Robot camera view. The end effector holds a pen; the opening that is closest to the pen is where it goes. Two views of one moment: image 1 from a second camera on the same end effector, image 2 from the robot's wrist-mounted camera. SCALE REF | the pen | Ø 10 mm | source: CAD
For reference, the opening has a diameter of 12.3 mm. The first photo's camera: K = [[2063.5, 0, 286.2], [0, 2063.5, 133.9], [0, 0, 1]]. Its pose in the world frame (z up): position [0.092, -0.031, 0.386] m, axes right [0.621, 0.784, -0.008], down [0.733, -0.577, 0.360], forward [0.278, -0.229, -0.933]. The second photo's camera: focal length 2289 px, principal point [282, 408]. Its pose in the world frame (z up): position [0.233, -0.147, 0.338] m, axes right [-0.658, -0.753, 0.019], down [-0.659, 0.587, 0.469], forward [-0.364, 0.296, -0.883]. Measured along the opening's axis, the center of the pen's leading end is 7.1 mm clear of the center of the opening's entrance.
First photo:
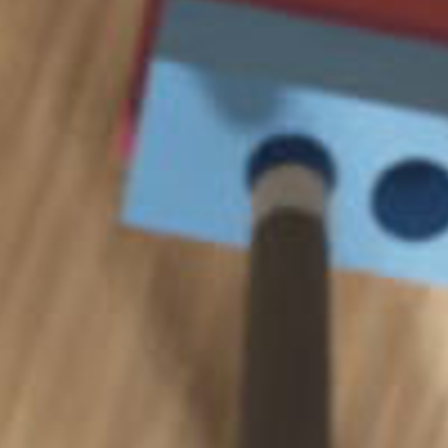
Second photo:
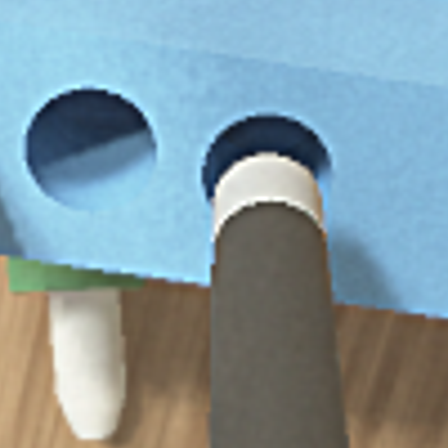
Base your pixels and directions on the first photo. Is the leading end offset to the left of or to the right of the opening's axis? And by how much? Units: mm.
0.1 mm right
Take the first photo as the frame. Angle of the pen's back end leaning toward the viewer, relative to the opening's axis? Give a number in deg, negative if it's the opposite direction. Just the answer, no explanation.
-3
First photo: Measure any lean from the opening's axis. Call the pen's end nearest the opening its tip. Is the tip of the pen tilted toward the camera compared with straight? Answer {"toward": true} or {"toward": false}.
{"toward": true}
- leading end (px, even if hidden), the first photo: [291, 198]
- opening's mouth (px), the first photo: [290, 175]
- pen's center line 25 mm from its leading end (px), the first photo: [288, 291]
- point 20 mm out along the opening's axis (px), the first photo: [289, 238]
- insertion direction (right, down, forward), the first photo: [0.01, -0.36, 0.93]
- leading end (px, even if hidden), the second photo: [267, 203]
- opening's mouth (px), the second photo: [267, 176]
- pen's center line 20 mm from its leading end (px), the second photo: [271, 287]
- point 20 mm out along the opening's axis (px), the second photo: [270, 264]
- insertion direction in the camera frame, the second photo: [-0.02, -0.47, 0.88]
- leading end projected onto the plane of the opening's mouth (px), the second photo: [266, 173]
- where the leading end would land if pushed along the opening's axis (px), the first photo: [291, 177]
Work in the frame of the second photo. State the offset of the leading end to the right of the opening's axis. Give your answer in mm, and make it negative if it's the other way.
-0.1
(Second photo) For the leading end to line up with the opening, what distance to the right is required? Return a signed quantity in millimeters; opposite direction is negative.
0.1
